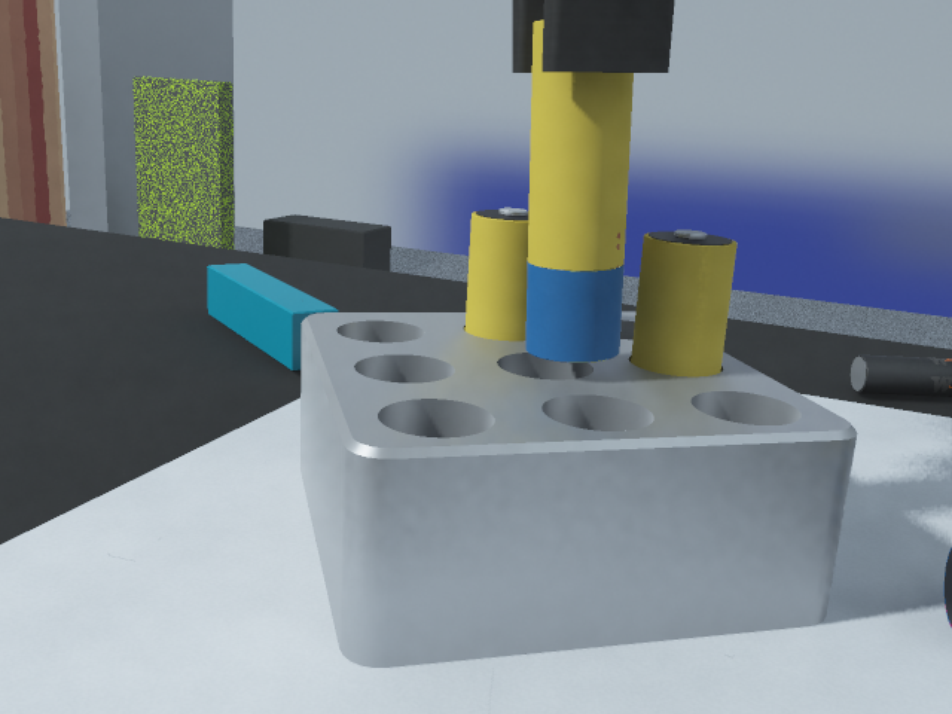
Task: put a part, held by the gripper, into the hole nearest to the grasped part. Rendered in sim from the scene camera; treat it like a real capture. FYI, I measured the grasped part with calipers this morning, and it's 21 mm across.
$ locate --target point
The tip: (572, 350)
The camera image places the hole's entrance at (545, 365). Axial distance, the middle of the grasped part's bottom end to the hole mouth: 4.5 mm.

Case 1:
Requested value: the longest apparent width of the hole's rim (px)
97 px
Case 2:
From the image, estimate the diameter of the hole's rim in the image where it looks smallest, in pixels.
26 px
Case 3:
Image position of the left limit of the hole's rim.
(497, 361)
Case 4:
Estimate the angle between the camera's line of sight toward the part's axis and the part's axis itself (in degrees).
75°
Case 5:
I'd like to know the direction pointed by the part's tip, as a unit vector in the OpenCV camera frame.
[-0.01, 0.96, 0.27]
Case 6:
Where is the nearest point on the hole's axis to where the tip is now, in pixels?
(546, 346)
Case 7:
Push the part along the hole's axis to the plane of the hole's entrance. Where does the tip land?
(570, 370)
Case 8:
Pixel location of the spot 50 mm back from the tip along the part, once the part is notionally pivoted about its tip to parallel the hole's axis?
(592, 122)
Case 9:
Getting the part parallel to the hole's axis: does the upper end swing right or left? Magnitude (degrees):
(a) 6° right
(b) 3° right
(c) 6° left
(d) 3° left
b
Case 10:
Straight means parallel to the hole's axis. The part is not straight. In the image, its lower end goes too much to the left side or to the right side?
right
